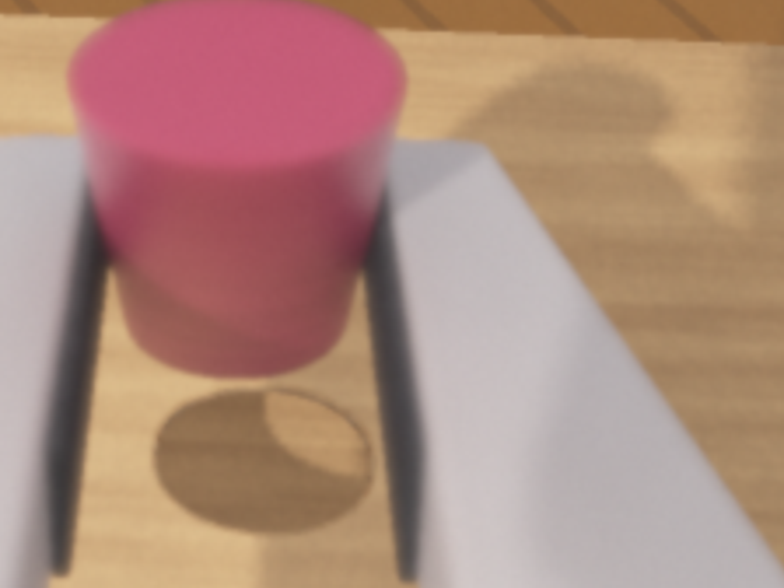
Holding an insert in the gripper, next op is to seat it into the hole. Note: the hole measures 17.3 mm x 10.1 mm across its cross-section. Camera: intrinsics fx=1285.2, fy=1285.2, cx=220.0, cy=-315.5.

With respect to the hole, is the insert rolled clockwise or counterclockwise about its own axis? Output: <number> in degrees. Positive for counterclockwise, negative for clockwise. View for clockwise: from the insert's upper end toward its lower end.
1
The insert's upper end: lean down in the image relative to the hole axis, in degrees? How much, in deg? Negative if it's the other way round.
1
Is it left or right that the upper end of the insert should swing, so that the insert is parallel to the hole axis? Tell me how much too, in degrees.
Right, 1 degree
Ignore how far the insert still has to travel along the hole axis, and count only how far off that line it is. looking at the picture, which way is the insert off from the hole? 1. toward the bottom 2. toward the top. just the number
2
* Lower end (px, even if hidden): (235, 316)
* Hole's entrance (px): (263, 456)
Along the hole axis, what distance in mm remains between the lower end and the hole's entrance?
Hard to tell when looking along the axis: roughly 12 to 24 mm. A look from the side would settle it.
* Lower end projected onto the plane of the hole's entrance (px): (230, 396)
